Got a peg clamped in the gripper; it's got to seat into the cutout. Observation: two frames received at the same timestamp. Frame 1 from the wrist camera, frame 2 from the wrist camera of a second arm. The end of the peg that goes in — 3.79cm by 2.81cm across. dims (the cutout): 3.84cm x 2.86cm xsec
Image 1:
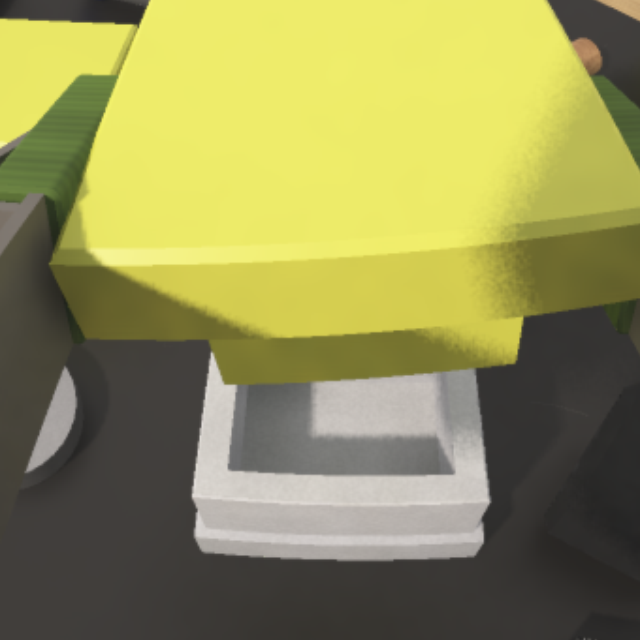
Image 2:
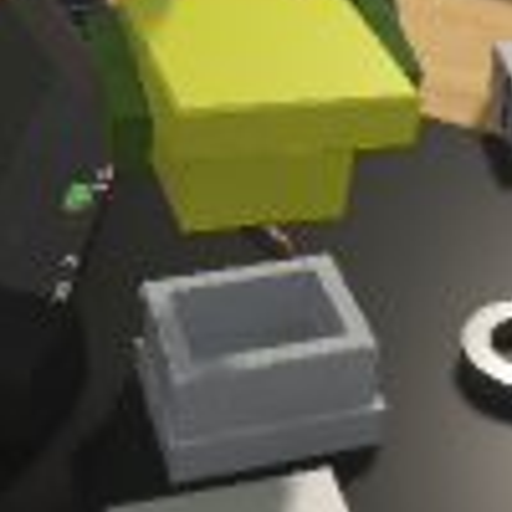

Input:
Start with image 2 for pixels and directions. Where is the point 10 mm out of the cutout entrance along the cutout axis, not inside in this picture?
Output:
(256, 279)

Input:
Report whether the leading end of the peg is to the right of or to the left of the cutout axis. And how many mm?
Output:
2.6 mm left

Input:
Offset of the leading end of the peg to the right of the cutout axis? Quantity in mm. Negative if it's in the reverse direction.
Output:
-2.6

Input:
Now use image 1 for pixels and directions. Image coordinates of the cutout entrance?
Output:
(342, 404)

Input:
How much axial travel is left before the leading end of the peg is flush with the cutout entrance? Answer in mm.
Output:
34.6 mm

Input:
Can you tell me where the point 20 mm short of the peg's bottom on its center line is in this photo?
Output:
(356, 203)

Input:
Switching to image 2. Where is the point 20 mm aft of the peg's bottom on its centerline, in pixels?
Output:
(254, 118)

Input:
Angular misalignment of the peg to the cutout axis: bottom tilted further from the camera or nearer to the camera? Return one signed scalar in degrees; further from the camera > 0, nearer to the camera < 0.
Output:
2

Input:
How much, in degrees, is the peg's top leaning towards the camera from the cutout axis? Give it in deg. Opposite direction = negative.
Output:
2

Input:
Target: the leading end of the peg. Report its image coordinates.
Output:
(245, 192)

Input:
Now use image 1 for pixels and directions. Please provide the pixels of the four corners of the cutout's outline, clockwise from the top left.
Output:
(242, 335), (443, 339), (455, 474), (227, 470)

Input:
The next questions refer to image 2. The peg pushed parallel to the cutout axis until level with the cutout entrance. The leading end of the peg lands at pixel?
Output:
(246, 311)

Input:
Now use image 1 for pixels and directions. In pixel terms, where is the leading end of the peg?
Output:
(364, 302)

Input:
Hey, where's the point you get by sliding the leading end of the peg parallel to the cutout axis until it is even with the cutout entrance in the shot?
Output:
(355, 409)

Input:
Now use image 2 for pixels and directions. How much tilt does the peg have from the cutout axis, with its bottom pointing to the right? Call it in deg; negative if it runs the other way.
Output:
-6

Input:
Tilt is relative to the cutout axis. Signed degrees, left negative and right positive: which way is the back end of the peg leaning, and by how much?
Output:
+6°

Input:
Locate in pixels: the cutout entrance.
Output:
(256, 312)

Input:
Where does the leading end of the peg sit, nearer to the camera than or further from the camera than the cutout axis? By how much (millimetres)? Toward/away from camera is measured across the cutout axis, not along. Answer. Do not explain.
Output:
0.3 mm further

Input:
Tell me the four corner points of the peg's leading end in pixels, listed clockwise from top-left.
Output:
(157, 167), (299, 156), (335, 217), (185, 231)

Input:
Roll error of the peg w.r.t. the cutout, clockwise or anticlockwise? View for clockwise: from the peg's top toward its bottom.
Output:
anticlockwise

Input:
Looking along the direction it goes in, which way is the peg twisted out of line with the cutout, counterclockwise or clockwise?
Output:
It's twisted 2° counterclockwise out of line.

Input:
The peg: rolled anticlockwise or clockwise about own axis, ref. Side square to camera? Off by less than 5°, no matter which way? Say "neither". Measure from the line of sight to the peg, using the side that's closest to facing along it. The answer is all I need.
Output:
anticlockwise

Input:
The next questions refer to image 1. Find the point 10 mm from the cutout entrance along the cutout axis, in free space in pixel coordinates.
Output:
(343, 378)

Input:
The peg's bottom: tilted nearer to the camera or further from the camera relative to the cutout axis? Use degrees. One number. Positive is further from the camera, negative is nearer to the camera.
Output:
-3

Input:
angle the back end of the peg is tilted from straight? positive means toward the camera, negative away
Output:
-3°
